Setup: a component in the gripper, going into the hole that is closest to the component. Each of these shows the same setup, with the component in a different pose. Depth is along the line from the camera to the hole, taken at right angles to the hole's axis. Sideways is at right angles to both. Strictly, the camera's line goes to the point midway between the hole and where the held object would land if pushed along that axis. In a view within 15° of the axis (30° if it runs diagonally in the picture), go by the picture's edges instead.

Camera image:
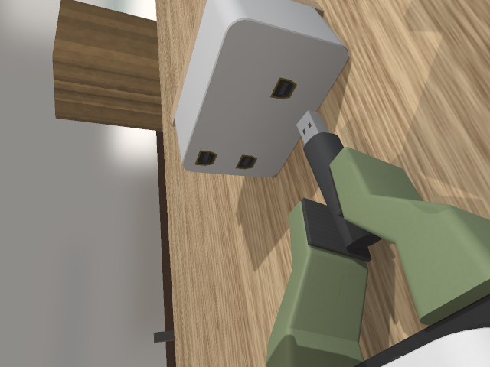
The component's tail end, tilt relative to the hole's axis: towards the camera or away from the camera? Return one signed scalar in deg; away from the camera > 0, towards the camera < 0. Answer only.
8
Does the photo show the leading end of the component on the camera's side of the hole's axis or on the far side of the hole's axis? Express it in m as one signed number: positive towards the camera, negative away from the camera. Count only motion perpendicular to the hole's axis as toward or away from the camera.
0.002
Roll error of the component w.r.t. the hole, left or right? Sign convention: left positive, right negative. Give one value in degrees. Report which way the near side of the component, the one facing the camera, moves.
-4
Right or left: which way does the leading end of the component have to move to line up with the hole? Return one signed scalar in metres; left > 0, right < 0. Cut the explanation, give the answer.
0.003
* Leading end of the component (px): [309, 118]
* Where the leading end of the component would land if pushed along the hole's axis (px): [289, 81]
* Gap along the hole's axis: 0.025 m

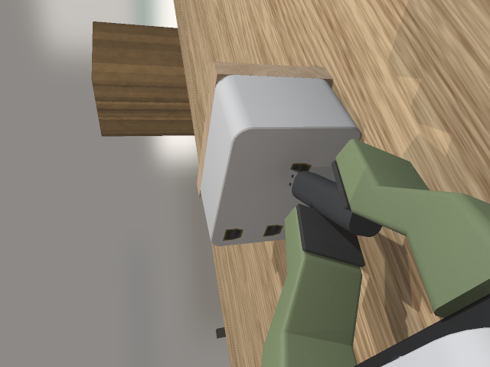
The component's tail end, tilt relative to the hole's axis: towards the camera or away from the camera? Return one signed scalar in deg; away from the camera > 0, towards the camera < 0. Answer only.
-30
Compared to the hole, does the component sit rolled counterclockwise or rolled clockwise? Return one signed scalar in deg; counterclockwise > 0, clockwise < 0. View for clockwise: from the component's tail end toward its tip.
-14
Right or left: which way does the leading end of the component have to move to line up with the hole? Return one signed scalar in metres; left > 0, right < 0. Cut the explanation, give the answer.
-0.004
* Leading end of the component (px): [293, 178]
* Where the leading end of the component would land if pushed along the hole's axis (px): [291, 174]
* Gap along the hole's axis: 0.003 m

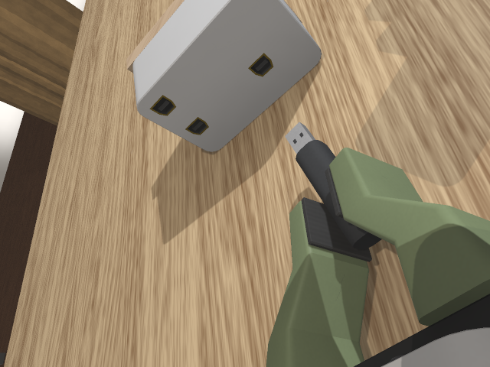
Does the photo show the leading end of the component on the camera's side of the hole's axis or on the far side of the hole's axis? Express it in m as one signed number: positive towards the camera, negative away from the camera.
-0.001
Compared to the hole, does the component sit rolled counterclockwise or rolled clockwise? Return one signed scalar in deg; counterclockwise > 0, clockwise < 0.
4
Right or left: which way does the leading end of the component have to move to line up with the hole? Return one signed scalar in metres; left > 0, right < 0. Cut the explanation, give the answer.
0.000
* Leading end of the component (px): [296, 132]
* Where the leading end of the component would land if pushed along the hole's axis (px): [263, 67]
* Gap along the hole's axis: 0.046 m

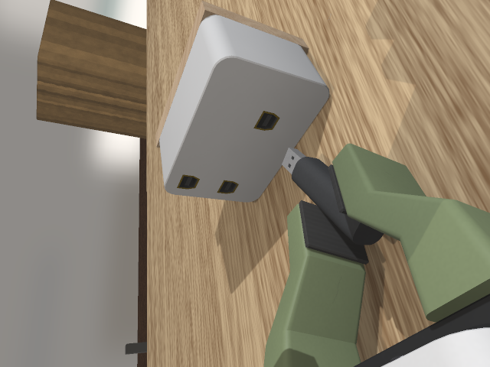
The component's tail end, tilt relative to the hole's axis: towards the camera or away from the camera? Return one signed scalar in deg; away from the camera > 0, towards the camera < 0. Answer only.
-13
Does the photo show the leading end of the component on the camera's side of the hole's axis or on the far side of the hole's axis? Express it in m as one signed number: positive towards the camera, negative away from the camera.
-0.004
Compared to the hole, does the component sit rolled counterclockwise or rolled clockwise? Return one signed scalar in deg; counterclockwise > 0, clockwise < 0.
0
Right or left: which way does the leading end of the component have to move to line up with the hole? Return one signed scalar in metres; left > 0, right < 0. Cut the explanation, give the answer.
0.004
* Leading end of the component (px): [292, 157]
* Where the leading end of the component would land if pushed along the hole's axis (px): [277, 124]
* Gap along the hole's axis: 0.022 m

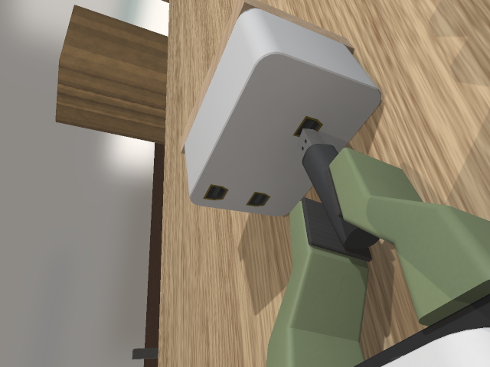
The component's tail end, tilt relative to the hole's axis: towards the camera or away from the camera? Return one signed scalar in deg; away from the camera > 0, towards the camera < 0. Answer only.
-3
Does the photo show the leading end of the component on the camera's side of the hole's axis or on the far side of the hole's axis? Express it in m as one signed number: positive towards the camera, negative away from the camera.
-0.003
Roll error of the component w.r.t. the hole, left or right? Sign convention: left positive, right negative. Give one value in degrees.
11
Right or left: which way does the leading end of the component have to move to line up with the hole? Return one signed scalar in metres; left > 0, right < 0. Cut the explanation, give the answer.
-0.002
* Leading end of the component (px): [307, 136]
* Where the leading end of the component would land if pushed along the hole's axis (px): [306, 134]
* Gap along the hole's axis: 0.001 m

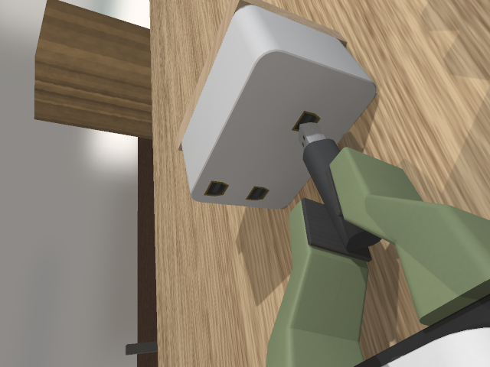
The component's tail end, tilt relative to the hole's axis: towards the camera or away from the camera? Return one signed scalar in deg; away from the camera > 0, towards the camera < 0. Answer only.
0
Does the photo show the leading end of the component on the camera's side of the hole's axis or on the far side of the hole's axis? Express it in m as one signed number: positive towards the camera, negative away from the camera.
0.002
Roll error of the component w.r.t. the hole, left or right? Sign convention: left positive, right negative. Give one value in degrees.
28
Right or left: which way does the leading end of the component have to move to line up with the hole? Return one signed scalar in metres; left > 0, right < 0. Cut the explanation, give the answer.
-0.001
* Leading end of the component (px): [307, 129]
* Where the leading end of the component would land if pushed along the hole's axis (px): [303, 121]
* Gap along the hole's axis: 0.005 m
